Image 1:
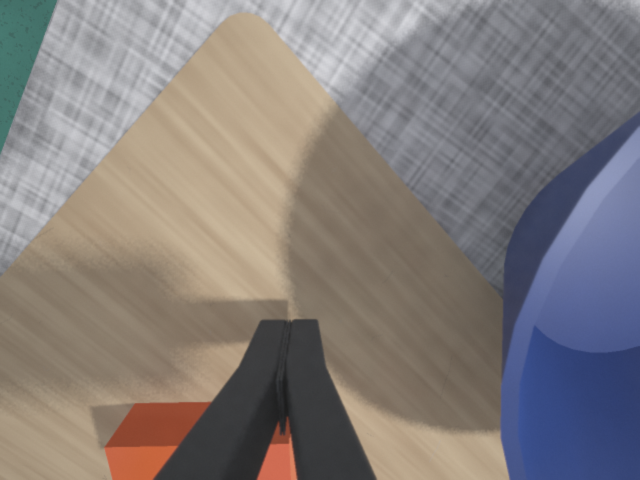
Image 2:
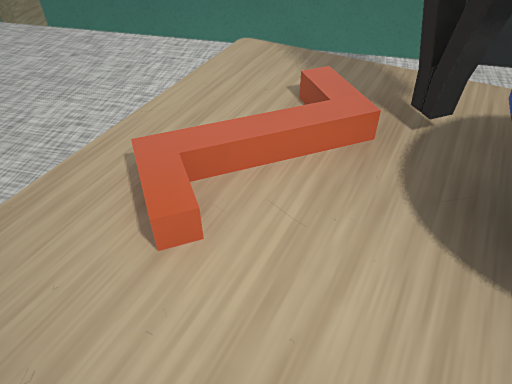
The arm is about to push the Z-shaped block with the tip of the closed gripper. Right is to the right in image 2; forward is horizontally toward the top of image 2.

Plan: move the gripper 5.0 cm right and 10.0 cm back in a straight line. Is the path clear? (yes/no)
no
